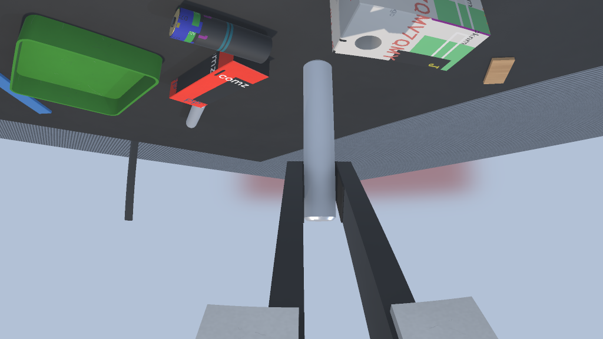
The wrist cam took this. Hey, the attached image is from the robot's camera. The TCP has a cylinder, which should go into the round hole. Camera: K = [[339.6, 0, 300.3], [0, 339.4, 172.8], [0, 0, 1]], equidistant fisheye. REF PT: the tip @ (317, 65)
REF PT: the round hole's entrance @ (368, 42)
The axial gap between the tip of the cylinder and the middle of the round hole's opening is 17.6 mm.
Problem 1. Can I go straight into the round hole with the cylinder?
Not yet. Move the cylinder 26 mm to the right and 9 mm away from the viewer. Then push it straight in.

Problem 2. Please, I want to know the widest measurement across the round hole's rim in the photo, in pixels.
27 px

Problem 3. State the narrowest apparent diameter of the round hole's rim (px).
14 px

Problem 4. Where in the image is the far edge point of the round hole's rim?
(367, 49)

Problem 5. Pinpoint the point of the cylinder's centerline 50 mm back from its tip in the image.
(319, 166)

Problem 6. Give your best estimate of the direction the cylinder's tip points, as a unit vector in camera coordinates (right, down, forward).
[0.00, -0.98, 0.21]

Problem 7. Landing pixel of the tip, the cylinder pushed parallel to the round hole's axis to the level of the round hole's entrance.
(316, 36)
